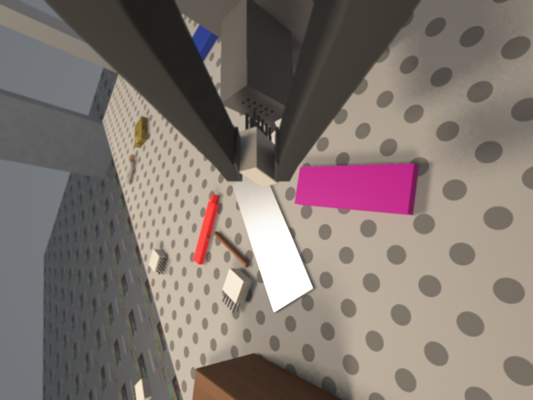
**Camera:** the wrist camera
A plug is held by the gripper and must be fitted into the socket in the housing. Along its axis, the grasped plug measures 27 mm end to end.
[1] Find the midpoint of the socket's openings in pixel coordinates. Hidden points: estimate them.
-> [258, 107]

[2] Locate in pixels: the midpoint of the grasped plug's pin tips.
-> [258, 121]

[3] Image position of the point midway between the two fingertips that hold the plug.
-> [258, 165]

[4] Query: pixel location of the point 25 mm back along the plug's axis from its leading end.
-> [259, 174]

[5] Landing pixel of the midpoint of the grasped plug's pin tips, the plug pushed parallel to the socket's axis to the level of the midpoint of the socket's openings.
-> [258, 105]

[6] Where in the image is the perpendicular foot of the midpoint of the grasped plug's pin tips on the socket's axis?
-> [258, 123]

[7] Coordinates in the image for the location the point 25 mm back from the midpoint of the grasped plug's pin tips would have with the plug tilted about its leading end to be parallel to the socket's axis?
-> [259, 176]

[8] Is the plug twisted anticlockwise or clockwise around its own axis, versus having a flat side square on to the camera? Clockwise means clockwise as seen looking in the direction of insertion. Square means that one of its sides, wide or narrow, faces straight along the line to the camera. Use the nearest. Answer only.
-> anticlockwise

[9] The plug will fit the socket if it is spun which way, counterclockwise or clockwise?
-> counterclockwise

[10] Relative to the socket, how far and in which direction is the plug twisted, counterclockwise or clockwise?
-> It's twisted 19° clockwise.

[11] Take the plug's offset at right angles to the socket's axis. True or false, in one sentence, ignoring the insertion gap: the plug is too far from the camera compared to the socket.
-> False, it is not too far from the camera.

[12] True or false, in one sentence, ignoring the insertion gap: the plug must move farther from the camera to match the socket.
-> True, it must move farther from the camera.

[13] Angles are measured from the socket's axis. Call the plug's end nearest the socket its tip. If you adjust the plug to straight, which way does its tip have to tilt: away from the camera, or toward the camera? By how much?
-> Toward the camera, 4 degrees

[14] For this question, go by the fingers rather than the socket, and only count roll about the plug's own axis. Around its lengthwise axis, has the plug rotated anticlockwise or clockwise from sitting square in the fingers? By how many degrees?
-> anticlockwise, 27°

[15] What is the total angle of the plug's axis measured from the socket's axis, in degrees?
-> 4°
